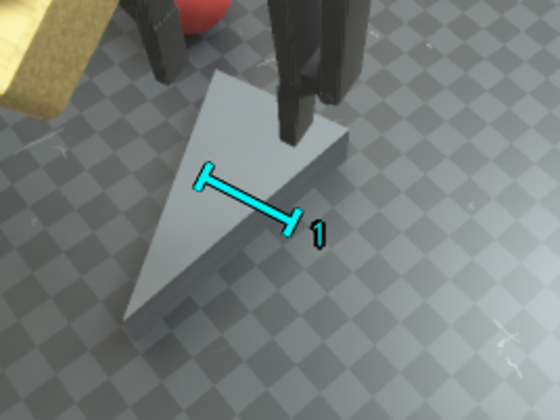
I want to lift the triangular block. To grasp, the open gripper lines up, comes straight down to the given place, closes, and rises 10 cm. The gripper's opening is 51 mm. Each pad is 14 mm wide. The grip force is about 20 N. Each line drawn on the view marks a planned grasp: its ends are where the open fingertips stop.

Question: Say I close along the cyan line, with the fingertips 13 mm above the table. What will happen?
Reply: A finger hits the triangular block on the way in.
